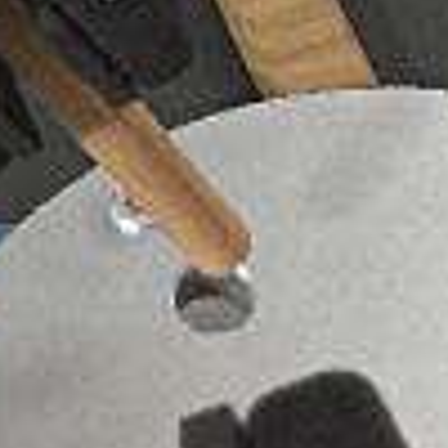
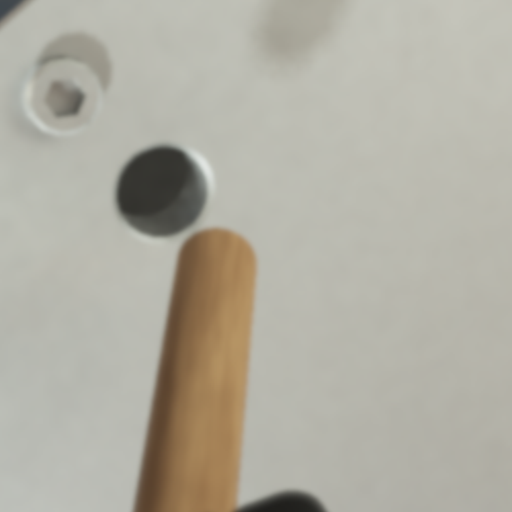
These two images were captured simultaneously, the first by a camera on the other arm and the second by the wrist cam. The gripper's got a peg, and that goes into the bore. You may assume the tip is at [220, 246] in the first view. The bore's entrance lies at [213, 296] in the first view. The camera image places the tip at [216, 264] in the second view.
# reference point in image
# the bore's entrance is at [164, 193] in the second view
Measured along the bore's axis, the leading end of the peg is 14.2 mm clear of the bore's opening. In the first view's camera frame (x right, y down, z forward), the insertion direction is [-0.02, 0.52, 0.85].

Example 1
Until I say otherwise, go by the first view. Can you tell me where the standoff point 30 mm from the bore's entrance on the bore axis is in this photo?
[220, 142]
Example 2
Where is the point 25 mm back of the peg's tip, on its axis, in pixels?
[130, 145]
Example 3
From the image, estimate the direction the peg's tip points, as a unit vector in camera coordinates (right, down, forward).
[0.32, 0.39, 0.86]
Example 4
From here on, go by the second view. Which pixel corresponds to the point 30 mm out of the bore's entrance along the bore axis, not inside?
[270, 301]
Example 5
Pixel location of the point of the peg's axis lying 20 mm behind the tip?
[200, 391]
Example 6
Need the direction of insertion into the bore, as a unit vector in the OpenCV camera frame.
[-0.36, -0.30, 0.89]
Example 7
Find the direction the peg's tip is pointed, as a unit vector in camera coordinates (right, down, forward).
[-0.02, -0.46, 0.89]
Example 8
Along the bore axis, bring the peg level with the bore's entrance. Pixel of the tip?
[170, 216]
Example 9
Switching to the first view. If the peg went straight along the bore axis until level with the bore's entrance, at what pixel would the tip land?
[217, 314]
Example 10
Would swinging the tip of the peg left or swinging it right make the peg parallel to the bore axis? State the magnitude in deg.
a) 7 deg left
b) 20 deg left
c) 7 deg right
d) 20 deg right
b
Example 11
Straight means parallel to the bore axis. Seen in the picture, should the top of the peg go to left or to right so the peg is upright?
right
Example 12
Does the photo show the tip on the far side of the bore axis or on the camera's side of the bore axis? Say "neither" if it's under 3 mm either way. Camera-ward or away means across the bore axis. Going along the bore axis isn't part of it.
neither
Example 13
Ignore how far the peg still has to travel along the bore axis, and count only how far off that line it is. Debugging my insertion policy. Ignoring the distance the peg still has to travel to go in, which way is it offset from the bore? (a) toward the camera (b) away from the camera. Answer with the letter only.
a
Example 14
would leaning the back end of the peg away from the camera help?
yes
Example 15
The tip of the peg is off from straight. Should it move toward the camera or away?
toward
